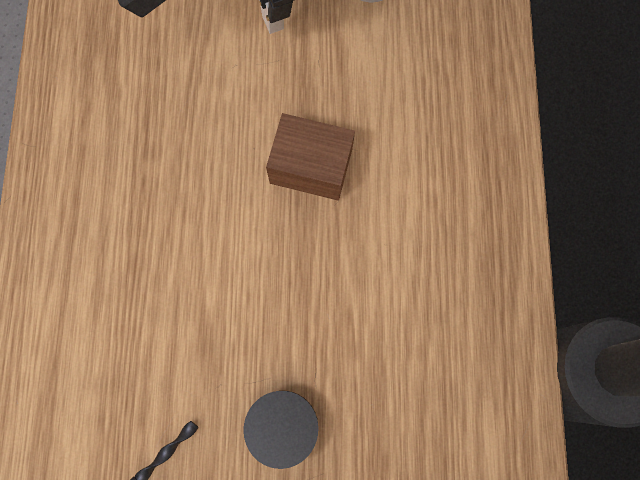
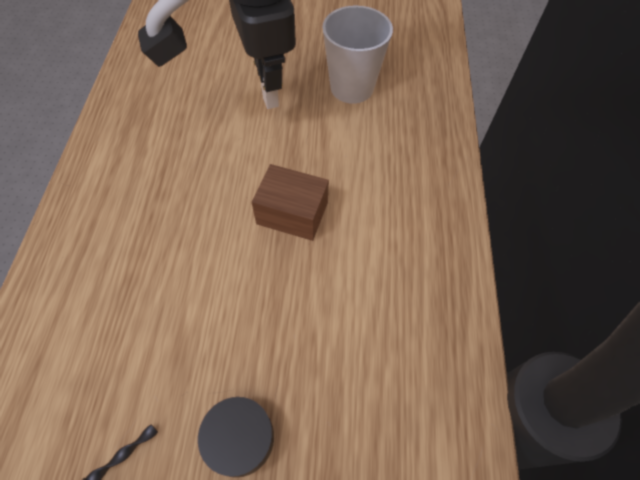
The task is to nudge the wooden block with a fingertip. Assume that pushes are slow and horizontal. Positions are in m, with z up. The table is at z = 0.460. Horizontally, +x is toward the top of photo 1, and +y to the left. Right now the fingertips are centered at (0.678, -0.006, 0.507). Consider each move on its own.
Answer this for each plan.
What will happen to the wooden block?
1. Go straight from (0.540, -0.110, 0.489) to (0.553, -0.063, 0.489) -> It slides along with almost no turn.
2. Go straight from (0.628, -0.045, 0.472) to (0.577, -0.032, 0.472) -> It slides, and turns counterclockwise by about 20° (seen from above).
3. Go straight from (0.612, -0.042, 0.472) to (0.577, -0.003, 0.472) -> It slides, and turns counterclockwise by about 40° (seen from above).
